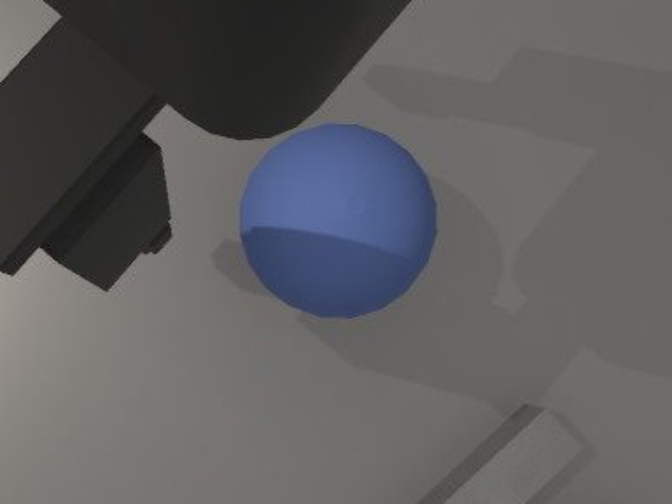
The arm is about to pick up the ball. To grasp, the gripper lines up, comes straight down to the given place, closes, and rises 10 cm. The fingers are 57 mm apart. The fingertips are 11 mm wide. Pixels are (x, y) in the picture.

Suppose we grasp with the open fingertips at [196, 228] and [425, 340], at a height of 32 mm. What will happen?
It slips out of the fingers as they lift.
